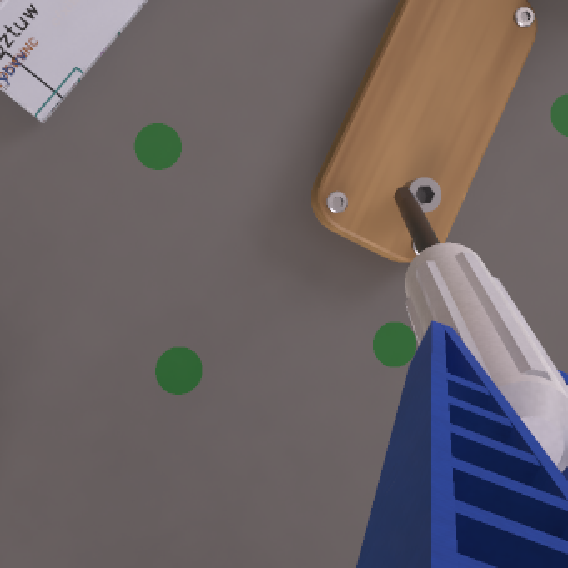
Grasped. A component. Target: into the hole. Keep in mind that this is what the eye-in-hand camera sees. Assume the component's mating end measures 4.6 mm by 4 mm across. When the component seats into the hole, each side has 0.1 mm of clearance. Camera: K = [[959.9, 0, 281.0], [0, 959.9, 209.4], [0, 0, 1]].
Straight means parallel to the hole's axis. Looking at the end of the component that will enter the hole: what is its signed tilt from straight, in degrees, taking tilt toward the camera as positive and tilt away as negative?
-14°
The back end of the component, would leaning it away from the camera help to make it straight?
Yes
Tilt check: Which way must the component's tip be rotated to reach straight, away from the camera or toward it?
The tip must be rotated 14° toward the camera.
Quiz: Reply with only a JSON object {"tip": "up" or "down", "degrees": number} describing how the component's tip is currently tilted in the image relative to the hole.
{"tip": "up", "degrees": 17}
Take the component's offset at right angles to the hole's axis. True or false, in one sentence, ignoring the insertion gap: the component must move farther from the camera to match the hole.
True, it must move farther from the camera.
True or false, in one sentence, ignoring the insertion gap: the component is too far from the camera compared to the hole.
False, it is not too far from the camera.
